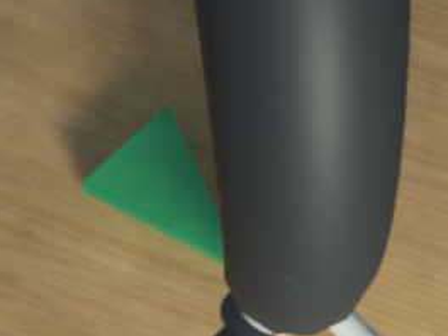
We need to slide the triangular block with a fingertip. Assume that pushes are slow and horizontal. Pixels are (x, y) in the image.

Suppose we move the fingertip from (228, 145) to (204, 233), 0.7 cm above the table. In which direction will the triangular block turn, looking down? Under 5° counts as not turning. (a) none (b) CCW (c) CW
c
